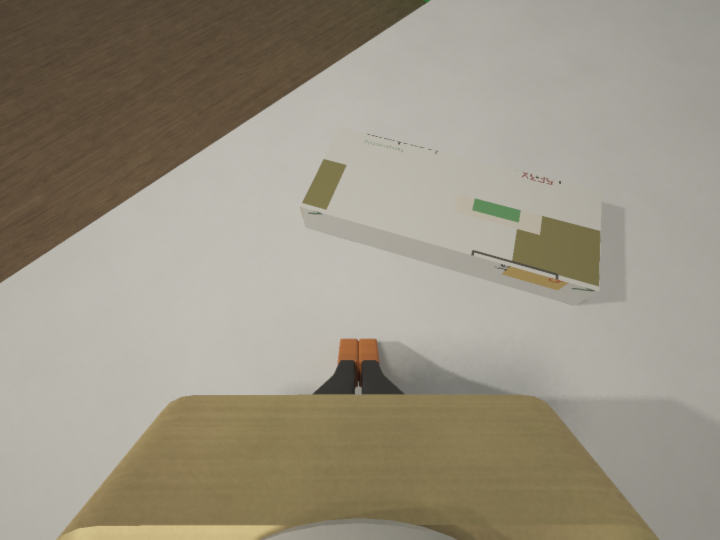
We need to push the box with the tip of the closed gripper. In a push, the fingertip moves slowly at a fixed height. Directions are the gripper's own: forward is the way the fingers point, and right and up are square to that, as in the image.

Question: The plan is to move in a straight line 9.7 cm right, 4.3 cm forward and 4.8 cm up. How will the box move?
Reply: It slides, and turns counterclockwise by about 25° (seen from above).

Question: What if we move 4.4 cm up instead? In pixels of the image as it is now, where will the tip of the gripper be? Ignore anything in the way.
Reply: [358, 262]

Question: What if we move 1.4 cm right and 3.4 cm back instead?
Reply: [394, 395]
